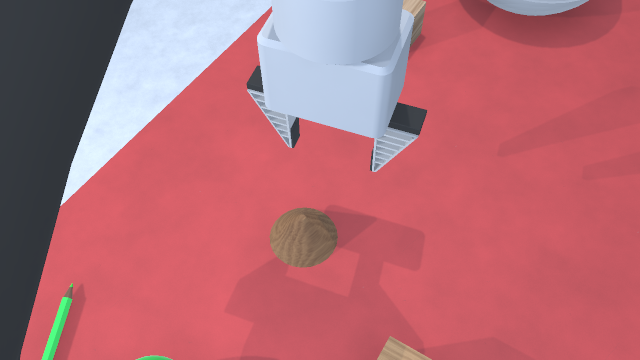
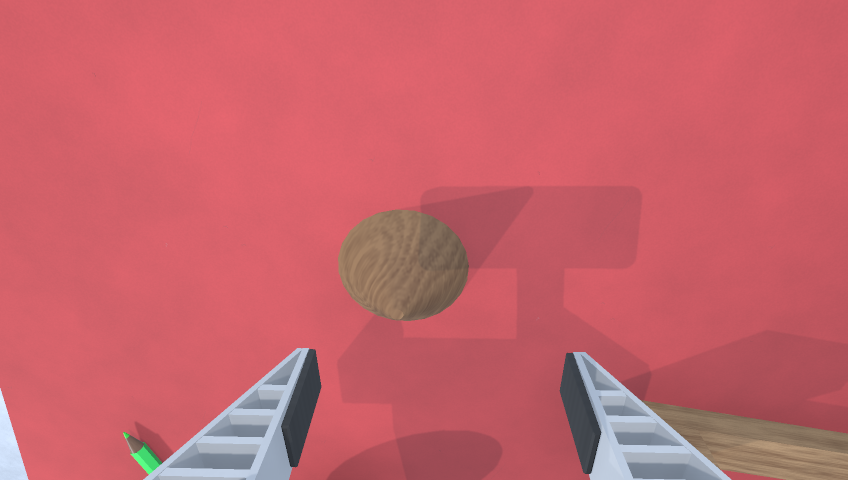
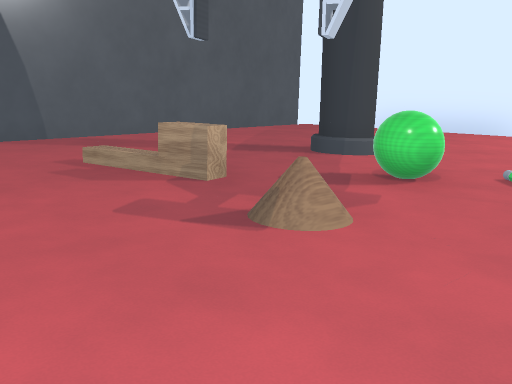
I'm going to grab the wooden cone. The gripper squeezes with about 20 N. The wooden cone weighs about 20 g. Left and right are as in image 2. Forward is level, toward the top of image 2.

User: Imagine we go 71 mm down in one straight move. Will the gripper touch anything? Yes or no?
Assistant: No
